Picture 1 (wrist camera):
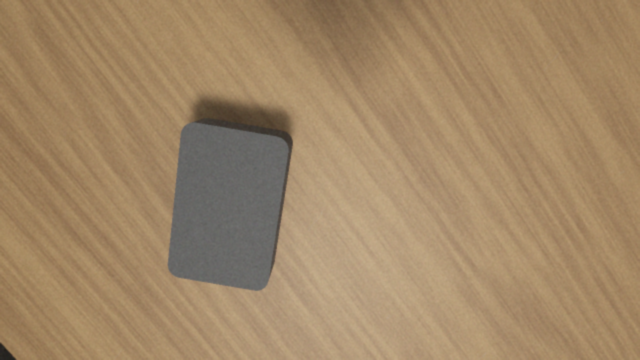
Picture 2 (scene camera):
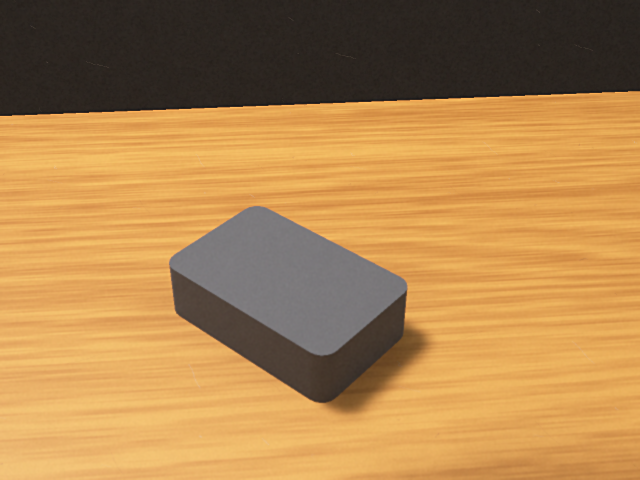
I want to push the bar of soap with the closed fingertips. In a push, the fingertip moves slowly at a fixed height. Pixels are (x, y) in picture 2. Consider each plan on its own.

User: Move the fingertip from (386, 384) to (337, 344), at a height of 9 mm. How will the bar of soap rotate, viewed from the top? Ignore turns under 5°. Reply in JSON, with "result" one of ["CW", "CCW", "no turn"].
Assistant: {"result": "no turn"}

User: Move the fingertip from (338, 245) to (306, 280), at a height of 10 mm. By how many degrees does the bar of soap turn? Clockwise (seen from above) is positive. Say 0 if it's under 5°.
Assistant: 0

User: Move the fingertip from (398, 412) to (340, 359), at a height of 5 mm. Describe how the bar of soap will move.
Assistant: It slides along with almost no turn.

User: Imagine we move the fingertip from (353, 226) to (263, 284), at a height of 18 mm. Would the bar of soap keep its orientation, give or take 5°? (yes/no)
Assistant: no

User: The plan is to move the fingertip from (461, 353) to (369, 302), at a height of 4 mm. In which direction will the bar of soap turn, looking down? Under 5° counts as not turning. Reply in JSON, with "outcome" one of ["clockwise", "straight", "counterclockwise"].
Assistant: {"outcome": "counterclockwise"}

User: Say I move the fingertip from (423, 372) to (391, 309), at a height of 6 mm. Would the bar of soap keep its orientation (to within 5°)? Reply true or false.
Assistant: false

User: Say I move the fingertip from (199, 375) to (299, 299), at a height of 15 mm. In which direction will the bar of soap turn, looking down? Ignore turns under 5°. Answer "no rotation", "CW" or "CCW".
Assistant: CCW

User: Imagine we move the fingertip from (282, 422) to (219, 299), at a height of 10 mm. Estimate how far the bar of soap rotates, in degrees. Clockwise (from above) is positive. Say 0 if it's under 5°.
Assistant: 16

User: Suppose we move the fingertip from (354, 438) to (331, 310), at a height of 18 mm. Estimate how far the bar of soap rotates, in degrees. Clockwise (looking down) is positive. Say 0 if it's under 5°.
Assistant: -15

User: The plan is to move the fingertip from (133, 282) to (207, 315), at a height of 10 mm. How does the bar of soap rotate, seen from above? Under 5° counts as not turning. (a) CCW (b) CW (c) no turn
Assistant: a
